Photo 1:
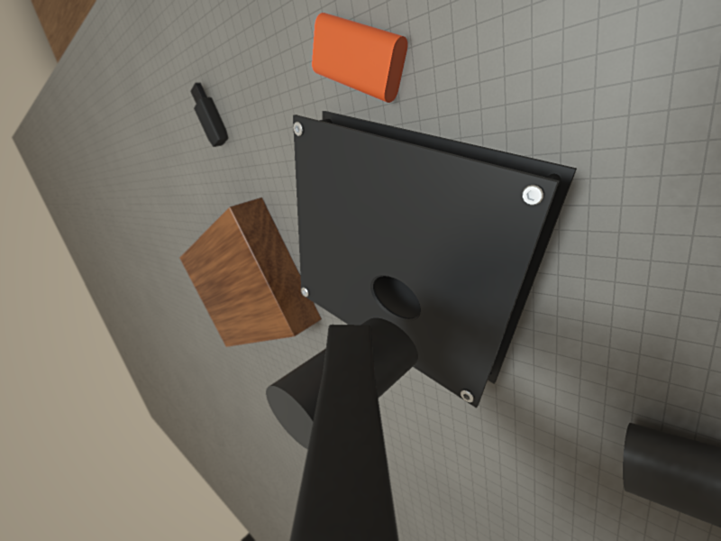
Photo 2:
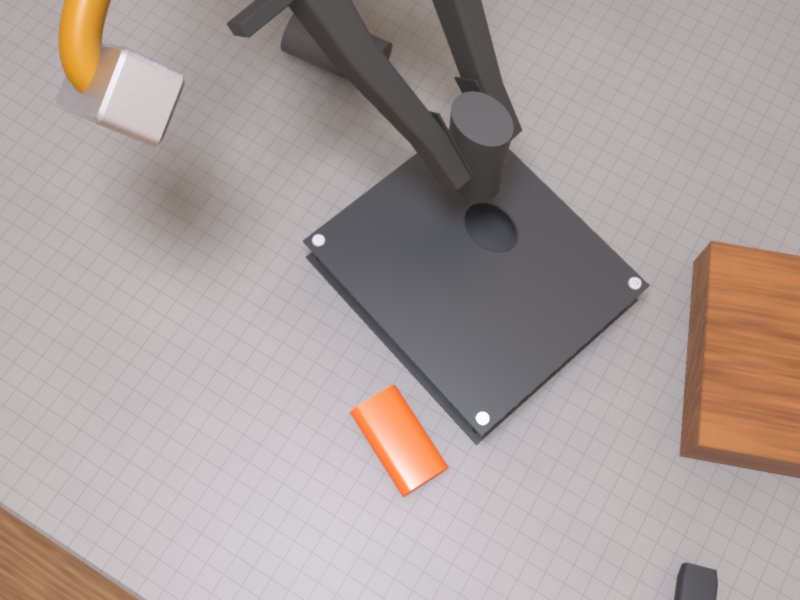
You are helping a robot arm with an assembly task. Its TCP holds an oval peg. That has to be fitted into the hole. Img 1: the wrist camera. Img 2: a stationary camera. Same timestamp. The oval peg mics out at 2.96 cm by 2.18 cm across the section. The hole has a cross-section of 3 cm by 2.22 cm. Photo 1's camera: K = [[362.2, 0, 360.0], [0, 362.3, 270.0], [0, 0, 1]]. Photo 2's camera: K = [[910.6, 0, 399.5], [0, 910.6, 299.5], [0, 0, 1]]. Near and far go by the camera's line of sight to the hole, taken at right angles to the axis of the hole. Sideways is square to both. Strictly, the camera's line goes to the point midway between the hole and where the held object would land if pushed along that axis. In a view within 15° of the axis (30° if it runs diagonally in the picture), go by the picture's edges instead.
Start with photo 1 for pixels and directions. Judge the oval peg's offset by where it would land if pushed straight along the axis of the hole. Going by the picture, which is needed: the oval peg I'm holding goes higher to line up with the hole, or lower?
higher
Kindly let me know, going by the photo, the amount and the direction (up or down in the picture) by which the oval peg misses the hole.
Down, 15 mm
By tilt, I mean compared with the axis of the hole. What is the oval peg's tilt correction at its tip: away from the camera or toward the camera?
The tip needs 2° toward the camera.
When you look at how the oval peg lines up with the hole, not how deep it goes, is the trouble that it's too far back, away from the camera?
No
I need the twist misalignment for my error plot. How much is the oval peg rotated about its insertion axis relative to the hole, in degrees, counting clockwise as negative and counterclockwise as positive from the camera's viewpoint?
3°
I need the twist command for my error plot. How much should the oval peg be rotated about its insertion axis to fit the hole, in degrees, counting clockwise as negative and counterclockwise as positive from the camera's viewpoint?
-3°
